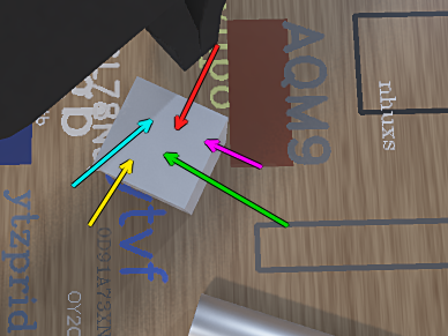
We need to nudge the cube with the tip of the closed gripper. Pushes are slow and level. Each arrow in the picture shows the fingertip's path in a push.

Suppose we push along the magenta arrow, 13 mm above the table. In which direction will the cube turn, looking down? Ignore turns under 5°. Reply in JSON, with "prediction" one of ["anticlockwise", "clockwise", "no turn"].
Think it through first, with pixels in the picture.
The push goes from [260, 166] to [207, 142].
In the picture, it goes mostly left.
The center of mass is at [167, 152]. Projected to the push's height, it's at [169, 156].
The push's line passes above the center of mass.
Pushing left, above the center of mass, turns it counterclockwise.
Answer: {"prediction": "anticlockwise"}
